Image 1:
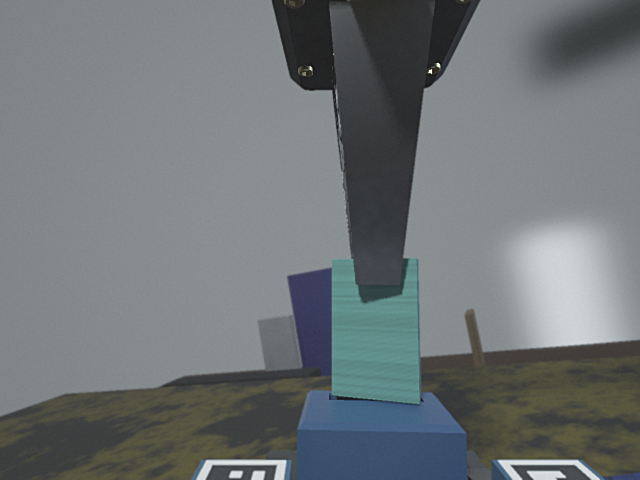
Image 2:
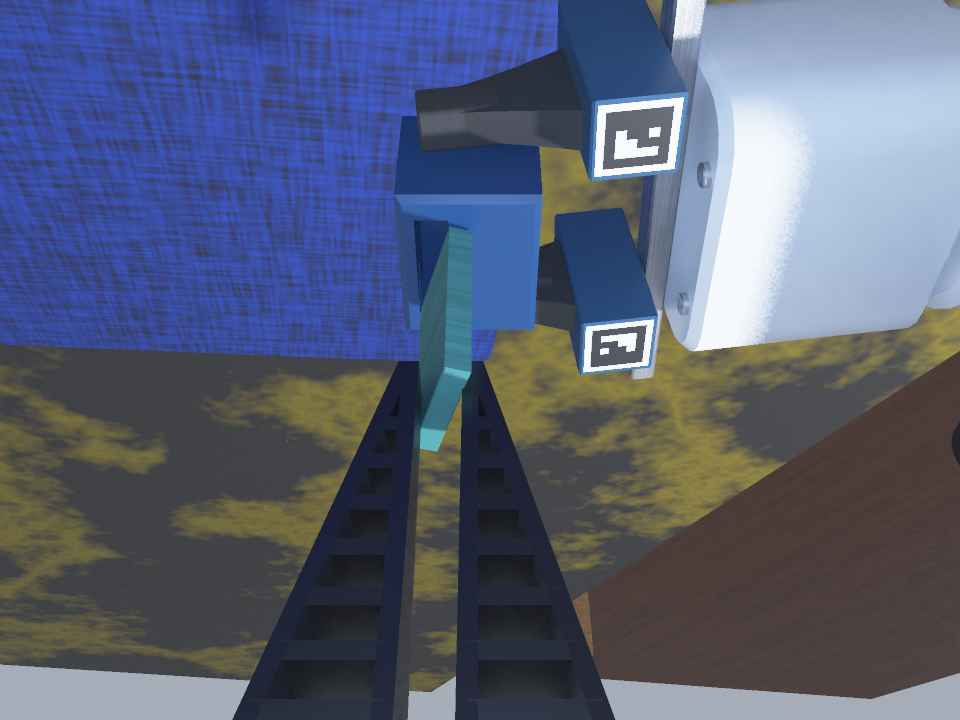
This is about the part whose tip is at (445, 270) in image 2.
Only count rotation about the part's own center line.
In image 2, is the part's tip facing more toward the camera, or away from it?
away

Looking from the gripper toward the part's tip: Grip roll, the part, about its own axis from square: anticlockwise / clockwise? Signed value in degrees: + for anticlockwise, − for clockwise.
-16

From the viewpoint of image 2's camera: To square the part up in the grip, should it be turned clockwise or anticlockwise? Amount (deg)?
16° anticlockwise

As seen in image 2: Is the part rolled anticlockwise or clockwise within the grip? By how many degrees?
16° clockwise
